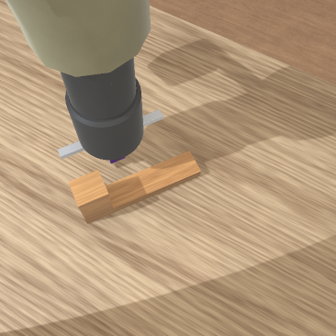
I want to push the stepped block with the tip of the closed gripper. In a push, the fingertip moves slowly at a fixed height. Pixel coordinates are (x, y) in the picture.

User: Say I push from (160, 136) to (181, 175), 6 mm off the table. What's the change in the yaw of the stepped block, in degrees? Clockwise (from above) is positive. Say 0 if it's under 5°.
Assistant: 18
